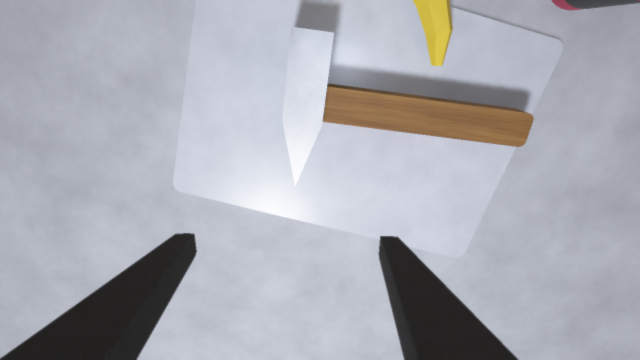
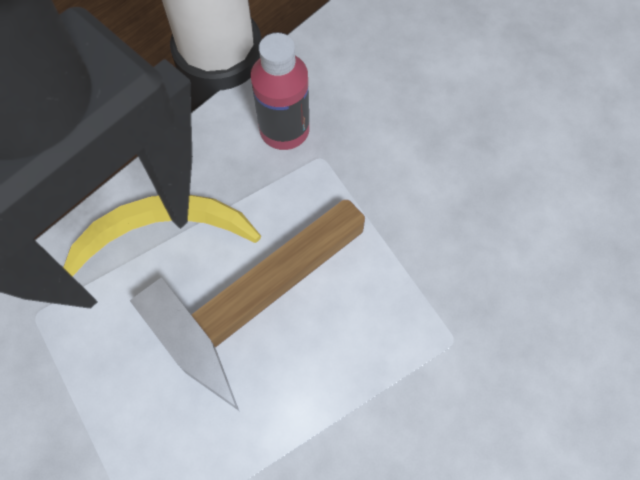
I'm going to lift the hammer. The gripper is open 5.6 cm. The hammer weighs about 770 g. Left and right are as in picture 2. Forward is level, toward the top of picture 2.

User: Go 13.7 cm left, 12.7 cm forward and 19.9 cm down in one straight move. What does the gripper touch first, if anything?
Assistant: Nothing
